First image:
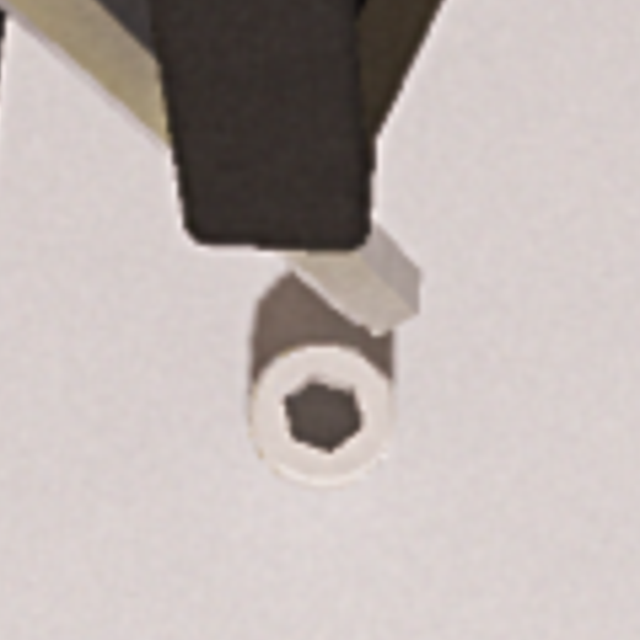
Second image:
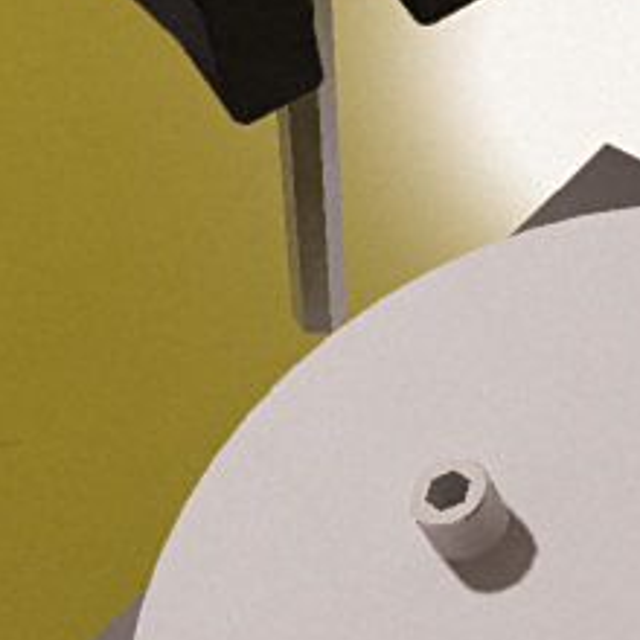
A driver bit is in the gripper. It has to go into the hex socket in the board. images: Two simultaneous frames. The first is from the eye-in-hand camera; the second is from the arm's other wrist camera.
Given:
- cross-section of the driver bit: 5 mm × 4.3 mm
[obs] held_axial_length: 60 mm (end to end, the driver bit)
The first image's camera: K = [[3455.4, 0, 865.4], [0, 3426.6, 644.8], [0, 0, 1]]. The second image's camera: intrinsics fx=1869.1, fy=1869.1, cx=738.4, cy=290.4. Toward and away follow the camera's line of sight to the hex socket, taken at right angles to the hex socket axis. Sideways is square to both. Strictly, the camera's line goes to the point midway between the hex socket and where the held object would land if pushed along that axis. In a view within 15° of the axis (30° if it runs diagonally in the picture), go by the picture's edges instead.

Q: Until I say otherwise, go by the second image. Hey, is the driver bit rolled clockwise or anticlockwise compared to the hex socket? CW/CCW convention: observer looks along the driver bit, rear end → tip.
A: clockwise

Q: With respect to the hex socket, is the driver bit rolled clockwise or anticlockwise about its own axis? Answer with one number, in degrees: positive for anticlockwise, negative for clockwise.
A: -14

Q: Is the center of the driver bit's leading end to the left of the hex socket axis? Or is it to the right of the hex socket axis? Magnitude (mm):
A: 2 mm left

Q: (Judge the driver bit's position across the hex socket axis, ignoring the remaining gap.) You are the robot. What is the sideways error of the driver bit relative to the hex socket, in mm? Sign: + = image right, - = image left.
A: -2 mm

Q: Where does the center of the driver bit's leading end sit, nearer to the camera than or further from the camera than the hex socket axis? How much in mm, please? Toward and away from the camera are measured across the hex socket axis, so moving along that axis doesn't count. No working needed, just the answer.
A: 3 mm nearer

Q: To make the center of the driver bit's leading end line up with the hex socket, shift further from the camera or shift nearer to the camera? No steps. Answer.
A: further

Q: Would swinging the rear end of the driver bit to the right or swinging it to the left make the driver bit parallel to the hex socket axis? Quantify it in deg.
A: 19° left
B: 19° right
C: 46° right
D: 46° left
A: A

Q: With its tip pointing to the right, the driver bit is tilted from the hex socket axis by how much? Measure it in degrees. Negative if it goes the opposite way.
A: -19

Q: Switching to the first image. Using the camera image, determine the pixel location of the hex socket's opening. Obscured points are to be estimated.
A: [323, 412]

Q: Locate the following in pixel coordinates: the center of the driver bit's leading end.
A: [382, 293]

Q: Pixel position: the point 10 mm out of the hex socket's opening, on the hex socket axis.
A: [327, 396]

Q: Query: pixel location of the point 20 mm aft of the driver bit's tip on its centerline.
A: [270, 185]

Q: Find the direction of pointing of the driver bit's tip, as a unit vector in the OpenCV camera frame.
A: [0.13, 0.16, 0.98]

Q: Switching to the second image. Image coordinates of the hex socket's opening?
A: [447, 490]

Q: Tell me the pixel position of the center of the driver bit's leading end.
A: [319, 317]

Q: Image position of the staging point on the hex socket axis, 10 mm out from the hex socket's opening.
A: [416, 439]

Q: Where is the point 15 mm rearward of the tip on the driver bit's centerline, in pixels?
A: [312, 200]

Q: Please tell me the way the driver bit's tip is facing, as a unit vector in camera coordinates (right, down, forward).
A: [-0.12, 0.70, 0.70]

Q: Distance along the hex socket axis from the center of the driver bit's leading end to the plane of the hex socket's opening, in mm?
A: 36 mm

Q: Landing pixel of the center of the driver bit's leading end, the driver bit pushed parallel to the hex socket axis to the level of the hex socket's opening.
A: [446, 519]

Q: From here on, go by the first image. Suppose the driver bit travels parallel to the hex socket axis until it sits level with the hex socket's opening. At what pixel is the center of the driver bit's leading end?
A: [358, 365]

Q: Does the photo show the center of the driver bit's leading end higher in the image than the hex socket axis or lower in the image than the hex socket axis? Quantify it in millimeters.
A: 3 mm higher

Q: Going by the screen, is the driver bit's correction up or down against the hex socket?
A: The correction is down on the screen.
